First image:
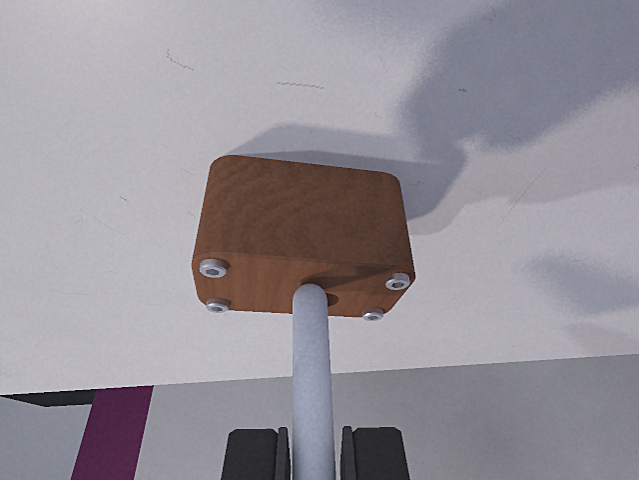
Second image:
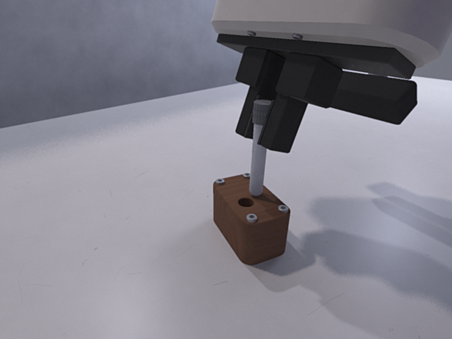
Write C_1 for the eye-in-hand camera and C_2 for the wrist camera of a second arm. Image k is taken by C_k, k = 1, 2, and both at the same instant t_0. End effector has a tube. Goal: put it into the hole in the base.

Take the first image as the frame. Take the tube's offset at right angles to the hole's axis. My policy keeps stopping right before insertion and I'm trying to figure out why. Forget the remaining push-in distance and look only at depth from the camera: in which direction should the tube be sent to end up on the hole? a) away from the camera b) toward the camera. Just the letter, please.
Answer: a
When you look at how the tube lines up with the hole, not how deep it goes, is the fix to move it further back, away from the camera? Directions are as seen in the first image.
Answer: Yes
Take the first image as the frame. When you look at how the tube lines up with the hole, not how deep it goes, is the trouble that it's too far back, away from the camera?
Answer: No
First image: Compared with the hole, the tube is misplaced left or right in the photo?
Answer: Left
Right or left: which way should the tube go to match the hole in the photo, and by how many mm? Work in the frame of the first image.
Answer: Right, 3 mm
